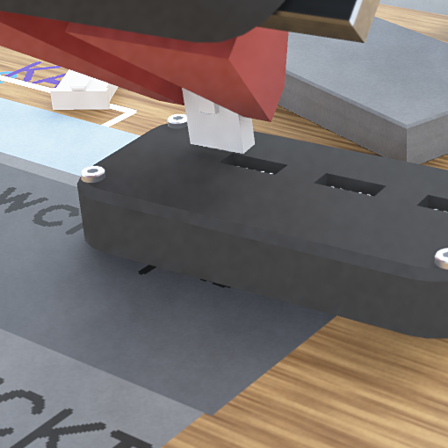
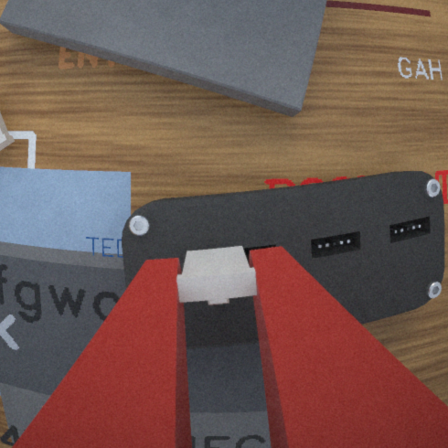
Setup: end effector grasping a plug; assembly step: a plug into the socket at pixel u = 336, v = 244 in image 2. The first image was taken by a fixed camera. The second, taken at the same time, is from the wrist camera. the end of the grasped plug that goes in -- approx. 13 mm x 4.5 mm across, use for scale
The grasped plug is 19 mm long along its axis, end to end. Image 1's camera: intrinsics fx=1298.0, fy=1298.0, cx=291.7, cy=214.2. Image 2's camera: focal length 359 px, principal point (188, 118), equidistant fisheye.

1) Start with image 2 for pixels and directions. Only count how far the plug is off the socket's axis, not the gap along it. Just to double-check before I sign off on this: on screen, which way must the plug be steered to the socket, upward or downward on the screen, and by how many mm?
Upward, 1.2 mm
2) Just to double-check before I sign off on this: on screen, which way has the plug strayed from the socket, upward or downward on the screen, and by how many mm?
Downward, 1.2 mm
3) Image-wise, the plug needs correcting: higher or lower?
Higher
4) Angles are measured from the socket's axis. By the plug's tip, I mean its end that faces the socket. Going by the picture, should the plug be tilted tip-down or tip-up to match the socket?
tip-down
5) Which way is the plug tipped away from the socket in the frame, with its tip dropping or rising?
rising
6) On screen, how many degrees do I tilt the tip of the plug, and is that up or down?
4°, down
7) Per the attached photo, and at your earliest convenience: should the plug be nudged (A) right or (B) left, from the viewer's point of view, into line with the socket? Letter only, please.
A
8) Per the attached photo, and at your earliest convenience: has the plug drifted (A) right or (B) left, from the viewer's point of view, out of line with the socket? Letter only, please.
B
